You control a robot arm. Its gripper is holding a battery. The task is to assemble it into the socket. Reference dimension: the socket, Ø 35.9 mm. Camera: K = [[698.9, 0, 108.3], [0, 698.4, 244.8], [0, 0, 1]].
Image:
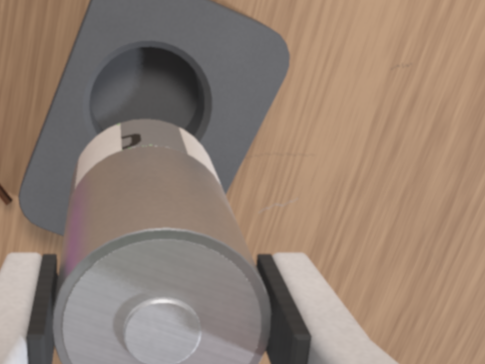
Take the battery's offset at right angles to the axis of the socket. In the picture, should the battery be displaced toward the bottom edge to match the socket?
No
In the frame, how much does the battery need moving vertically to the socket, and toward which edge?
4.4 mm, toward the top edge
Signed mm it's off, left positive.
4.5 mm
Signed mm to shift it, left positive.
-4.5 mm
